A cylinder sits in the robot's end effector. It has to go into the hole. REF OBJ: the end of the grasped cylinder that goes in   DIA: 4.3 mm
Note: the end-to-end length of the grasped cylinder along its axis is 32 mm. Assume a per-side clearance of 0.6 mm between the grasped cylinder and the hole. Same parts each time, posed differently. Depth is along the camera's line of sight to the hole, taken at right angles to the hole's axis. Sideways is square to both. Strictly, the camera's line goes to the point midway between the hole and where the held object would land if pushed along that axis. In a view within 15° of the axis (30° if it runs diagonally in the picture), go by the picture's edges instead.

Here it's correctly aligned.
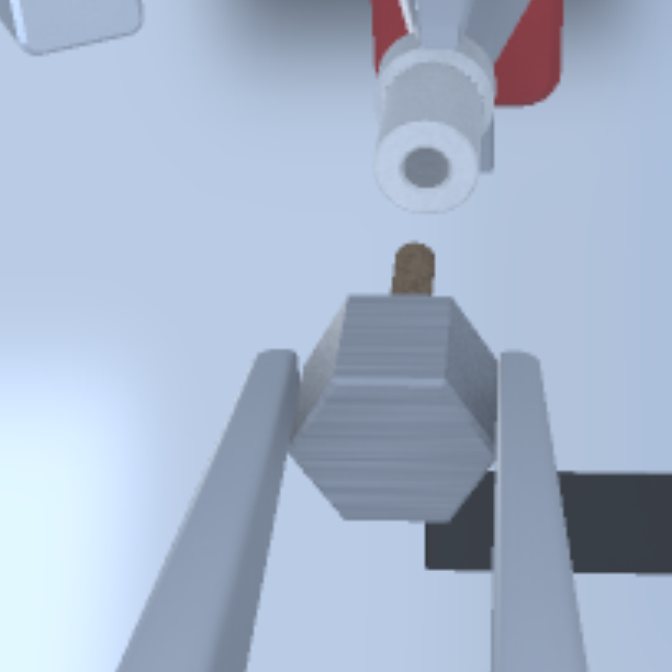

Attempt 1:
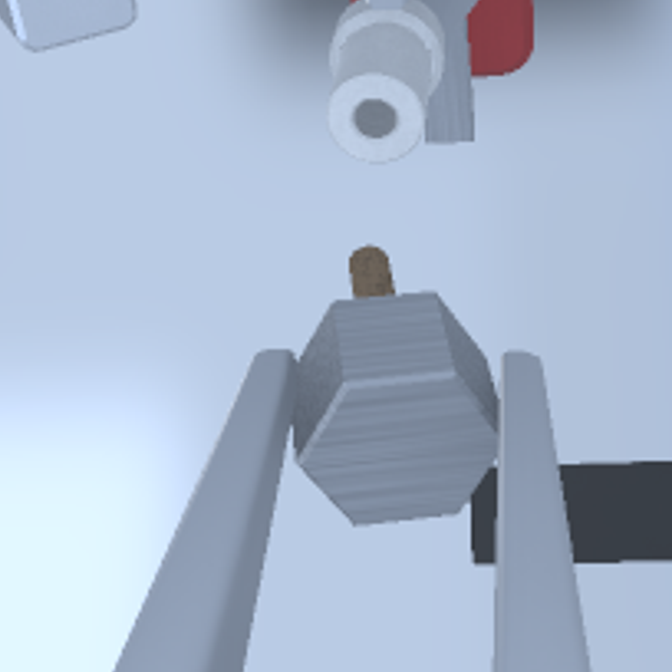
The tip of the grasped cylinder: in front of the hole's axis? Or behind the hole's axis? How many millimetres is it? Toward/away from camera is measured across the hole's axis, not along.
In front, 0.6 mm

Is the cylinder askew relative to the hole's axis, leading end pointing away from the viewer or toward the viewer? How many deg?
Away, 3°
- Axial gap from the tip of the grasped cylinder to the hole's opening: 33.5 mm

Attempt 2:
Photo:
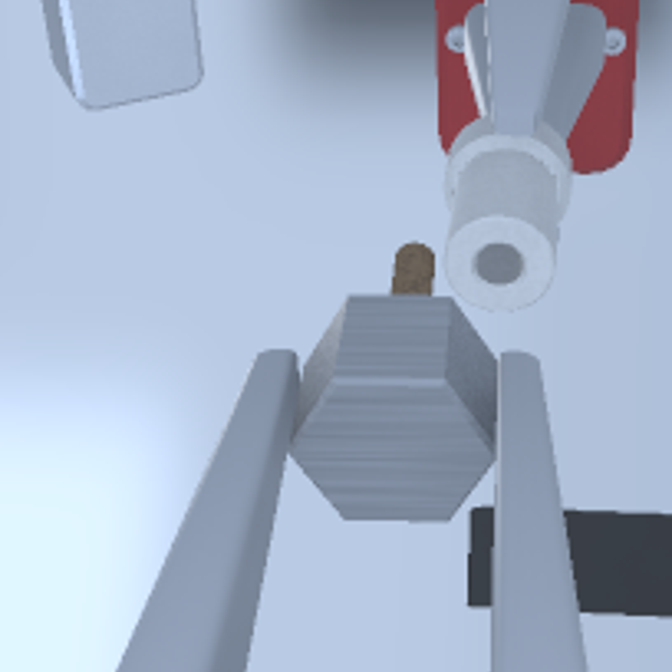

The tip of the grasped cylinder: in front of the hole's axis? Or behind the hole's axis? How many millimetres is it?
In front, 3.5 mm

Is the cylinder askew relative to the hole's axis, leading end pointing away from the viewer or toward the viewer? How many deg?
Toward, 1°
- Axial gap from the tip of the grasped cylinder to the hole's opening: 6.6 mm

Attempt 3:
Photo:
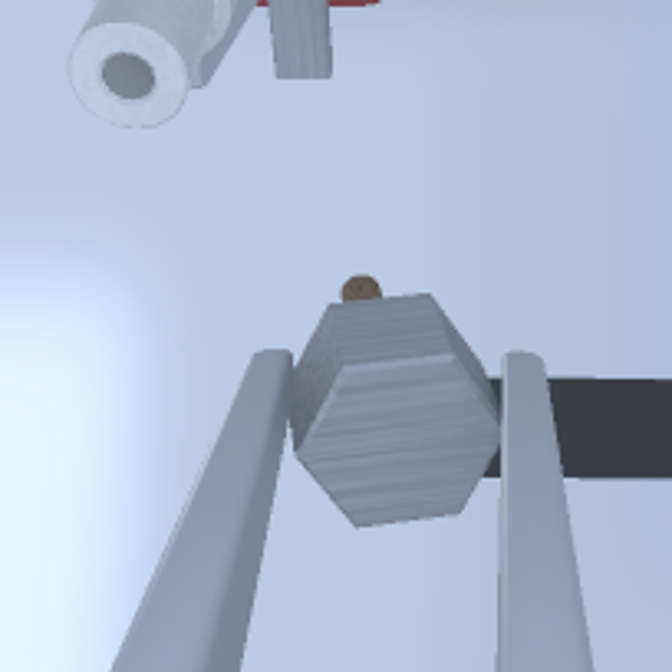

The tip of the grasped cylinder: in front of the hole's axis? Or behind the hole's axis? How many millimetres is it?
Behind, 12.8 mm

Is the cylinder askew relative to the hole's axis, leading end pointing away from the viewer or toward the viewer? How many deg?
Away, 16°
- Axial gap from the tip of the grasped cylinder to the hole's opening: 8.1 mm

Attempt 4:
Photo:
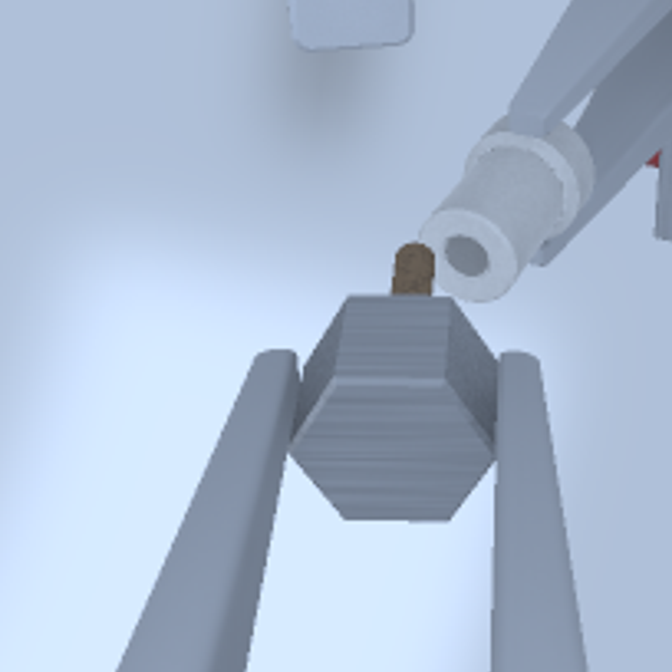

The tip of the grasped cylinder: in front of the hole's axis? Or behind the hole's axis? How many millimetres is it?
In front, 6.2 mm

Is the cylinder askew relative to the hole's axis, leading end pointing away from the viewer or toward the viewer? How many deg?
Away, 12°
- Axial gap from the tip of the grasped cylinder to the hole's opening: 12.7 mm

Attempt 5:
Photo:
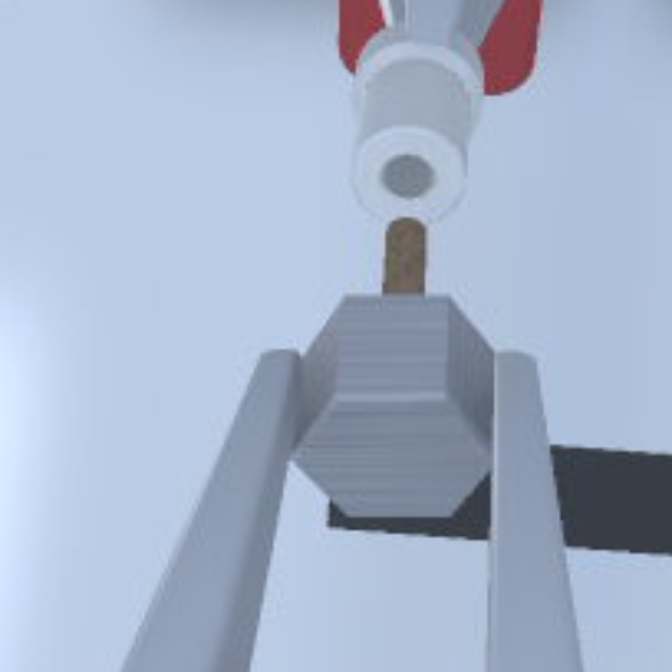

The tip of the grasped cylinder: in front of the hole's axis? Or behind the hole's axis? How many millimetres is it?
Behind, 3.1 mm

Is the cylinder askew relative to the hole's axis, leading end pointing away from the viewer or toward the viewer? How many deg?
Toward, 6°
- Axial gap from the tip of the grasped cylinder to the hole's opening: 5.8 mm

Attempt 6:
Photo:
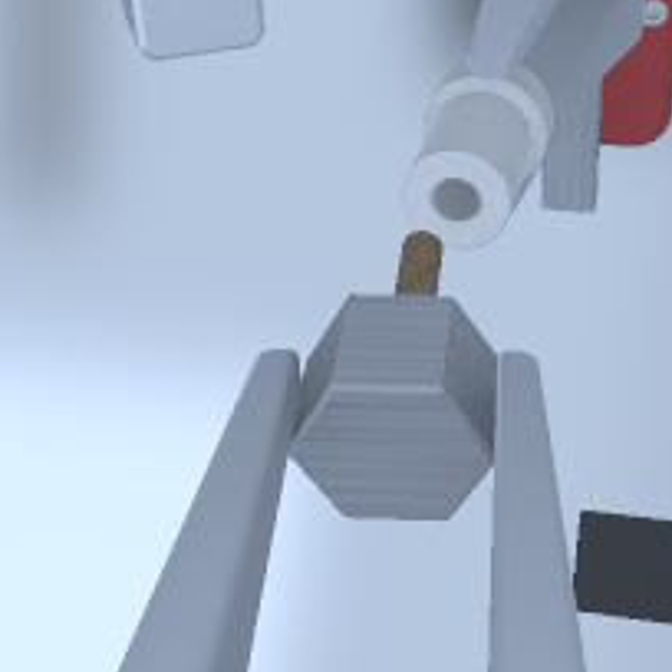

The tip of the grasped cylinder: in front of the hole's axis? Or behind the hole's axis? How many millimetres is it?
In front, 0.5 mm

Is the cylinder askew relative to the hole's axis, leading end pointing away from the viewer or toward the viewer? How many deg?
Toward, 2°
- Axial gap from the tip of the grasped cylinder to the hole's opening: 11.9 mm

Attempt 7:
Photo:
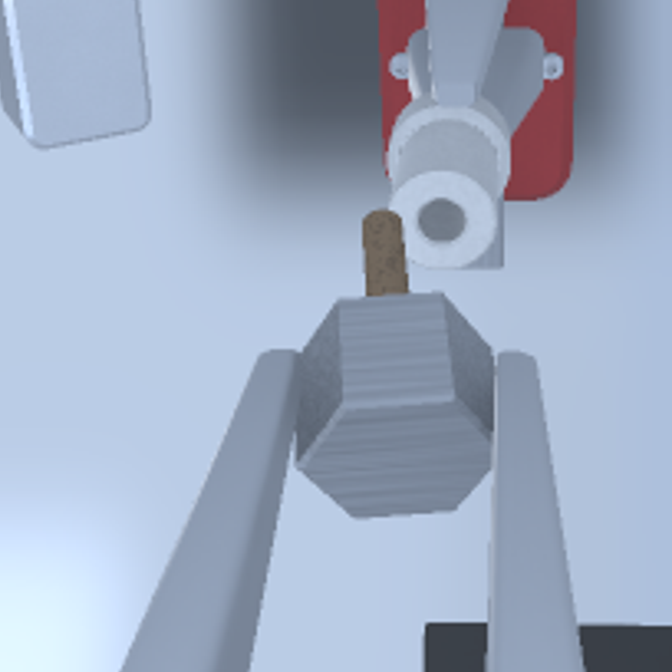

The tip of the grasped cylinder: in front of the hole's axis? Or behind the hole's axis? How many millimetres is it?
In front, 4.7 mm

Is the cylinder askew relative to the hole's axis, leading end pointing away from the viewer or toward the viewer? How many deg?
Toward, 16°
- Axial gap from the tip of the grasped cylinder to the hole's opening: 12.7 mm
